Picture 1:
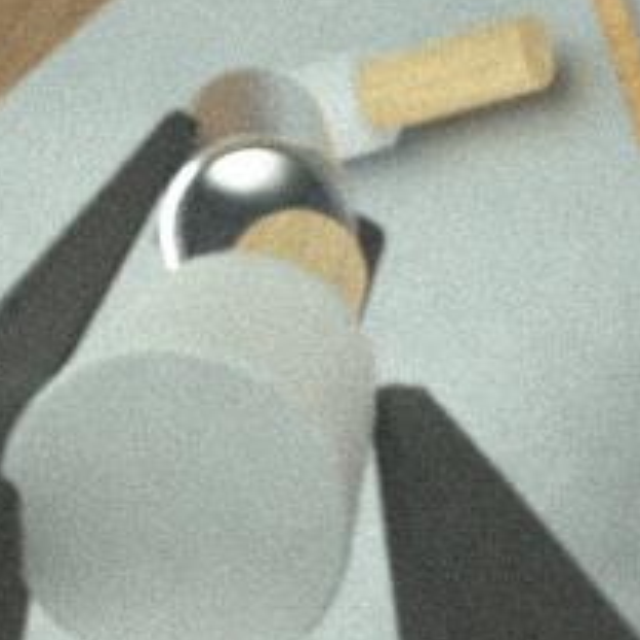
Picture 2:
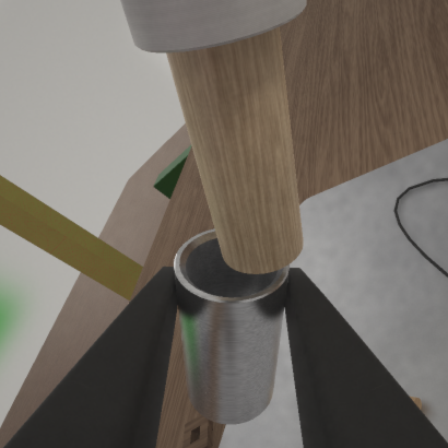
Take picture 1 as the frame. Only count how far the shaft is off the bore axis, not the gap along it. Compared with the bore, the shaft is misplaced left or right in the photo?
Right

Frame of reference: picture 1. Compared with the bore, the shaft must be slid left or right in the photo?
Left

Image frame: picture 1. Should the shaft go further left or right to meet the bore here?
left

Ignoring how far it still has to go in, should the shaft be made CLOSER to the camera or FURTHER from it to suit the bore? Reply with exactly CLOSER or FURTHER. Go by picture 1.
CLOSER

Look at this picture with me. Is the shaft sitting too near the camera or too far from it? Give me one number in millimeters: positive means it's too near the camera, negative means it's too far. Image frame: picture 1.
-5.9 mm

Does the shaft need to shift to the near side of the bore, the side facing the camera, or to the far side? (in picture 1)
near

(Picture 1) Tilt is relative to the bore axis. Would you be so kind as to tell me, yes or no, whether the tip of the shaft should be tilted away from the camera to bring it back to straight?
No

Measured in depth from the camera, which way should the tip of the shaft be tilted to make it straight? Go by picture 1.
Toward the camera

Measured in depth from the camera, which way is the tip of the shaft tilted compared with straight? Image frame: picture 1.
Away from the camera

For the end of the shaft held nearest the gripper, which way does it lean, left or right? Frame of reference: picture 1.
left

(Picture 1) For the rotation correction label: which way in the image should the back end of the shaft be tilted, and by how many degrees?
Right, 9°

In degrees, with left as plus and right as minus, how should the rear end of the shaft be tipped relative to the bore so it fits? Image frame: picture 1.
-9°
